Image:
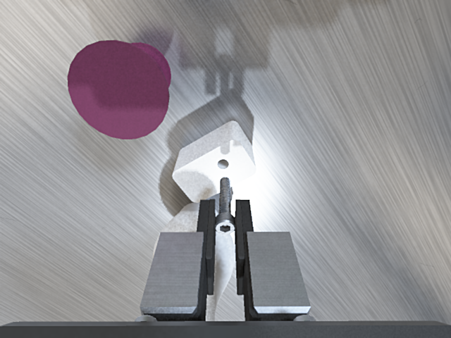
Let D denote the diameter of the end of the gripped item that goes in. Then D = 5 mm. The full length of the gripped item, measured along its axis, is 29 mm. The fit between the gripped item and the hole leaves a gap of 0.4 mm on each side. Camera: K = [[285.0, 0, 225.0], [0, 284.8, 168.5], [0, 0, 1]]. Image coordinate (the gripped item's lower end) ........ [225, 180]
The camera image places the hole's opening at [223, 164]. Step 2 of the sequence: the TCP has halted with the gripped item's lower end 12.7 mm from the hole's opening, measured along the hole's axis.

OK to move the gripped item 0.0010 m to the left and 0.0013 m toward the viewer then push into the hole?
No. Swing the gripped item's tail end 4.8 degrees toward the viewer, pivoting on its tip. Then make that move, and push it straight in.

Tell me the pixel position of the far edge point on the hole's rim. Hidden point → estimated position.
[223, 169]

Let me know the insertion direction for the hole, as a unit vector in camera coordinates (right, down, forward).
[0.00, -0.51, 0.86]

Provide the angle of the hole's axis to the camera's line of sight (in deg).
29.6

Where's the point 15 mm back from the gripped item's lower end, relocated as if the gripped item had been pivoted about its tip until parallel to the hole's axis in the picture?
[225, 200]

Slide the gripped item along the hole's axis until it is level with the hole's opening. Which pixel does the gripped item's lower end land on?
[225, 166]
